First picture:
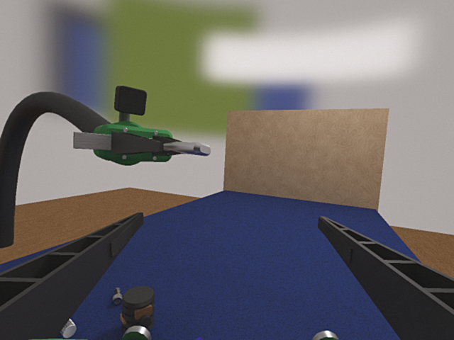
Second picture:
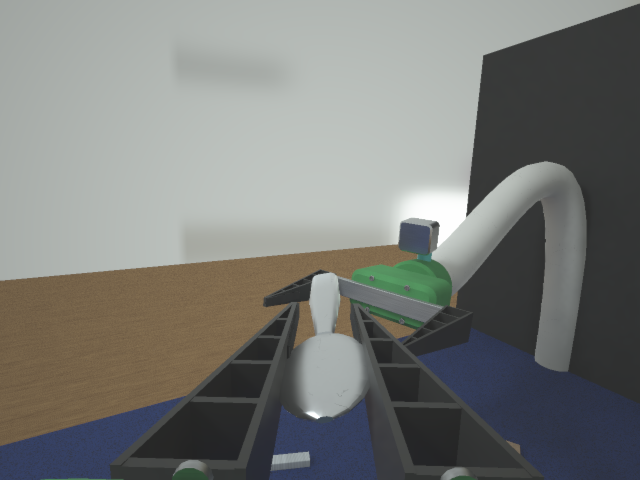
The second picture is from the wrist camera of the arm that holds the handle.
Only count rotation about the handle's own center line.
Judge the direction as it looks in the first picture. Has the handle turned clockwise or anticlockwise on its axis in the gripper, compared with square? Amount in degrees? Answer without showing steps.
Clockwise, 11°

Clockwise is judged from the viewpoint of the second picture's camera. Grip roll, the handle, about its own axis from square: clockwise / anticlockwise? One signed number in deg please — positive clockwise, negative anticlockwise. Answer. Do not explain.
-11

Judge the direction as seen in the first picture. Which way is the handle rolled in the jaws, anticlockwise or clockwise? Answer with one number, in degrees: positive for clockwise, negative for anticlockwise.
11
